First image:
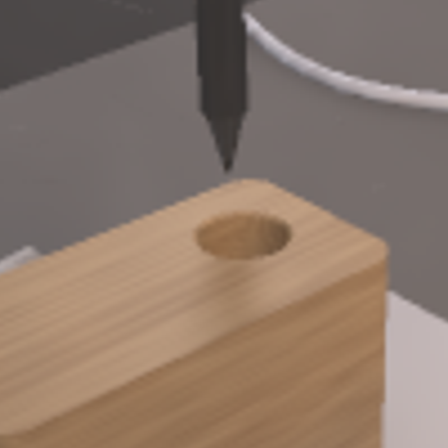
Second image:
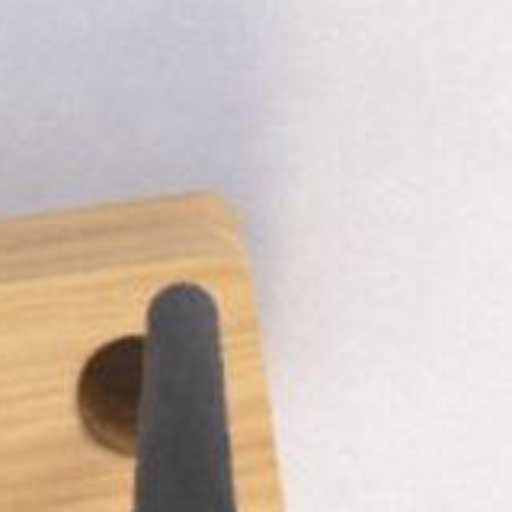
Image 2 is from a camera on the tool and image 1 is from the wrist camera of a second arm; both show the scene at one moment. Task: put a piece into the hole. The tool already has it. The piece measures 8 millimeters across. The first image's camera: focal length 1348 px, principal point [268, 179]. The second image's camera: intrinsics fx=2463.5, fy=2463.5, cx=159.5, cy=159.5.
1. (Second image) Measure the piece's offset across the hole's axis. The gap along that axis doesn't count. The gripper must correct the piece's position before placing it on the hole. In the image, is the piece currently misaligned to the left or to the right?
To the right

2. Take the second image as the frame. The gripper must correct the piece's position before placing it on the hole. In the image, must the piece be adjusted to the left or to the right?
To the left

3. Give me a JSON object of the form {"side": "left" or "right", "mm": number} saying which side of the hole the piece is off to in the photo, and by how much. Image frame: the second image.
{"side": "right", "mm": 5}

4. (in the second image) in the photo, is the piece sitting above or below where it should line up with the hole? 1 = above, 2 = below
1

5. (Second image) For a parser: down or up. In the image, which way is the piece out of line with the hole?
up

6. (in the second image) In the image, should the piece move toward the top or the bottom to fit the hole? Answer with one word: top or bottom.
bottom
